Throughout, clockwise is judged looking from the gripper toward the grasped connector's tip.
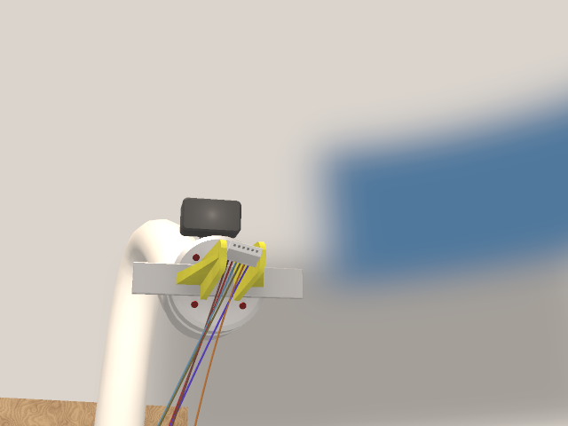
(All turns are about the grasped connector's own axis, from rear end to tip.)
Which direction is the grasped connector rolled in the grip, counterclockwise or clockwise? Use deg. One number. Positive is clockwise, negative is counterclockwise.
-14.0
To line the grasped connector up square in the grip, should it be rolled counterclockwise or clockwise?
clockwise
